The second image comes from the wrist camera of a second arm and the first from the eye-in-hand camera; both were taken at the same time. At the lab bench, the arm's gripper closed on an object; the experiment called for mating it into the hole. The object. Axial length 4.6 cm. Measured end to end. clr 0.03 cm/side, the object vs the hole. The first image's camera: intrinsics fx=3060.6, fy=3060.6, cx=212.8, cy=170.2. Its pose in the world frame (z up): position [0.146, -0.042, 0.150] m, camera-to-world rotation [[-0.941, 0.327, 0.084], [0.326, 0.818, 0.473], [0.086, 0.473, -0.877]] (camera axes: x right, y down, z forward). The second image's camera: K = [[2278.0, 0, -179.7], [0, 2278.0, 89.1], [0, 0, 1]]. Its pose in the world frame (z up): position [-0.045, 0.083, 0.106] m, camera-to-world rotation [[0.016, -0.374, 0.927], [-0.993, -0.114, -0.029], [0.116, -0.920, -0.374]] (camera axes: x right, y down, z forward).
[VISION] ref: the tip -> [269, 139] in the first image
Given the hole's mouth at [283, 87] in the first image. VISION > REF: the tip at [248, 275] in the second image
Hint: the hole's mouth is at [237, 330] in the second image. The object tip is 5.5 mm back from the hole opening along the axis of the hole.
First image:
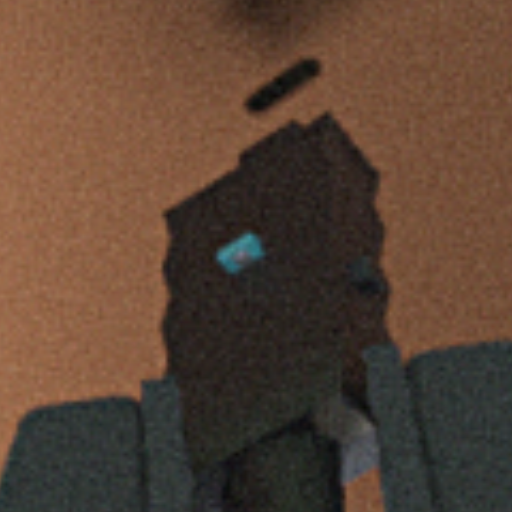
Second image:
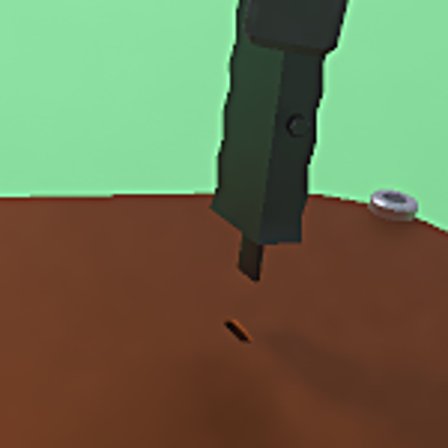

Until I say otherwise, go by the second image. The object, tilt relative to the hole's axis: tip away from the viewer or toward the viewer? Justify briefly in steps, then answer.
If it were straight, the object would be seen about 65° from end-on
It's seen about 70° from end-on
Its tail end leans 70 - 65 = 5° away from the viewer, so its tip points toward the viewer
Answer: toward
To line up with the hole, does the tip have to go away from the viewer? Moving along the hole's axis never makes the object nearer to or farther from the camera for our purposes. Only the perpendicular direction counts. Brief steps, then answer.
The second image: tip at [248, 275], hole at [237, 330]
The first image: tip at [269, 139], hole at [283, 87]
Let g be the gap along the axis, d the offset away from the second image's camera, and s the offset to the right in the second image
s ≈ -0.1 mm
In the second image it looks 5.5 mm out along the axis: 0.9 g + 0.44 d = 5.5
In the first image it looks -1.3 mm across the axis (right is positive): -0.99 d + 0.13 s = -1.3
Solving: g = 5.5 mm, d = 1.3 mm
Answer: no
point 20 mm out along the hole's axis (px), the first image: [328, 275]
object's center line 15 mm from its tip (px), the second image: [268, 129]
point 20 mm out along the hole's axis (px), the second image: [276, 145]
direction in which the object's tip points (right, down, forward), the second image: [-0.08, 0.96, 0.28]
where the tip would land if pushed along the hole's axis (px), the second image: [237, 324]
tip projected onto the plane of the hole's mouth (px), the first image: [259, 92]
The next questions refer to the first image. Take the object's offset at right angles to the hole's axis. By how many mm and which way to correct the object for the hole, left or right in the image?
1.3 mm right
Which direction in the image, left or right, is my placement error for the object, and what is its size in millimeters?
Left, 1.3 mm
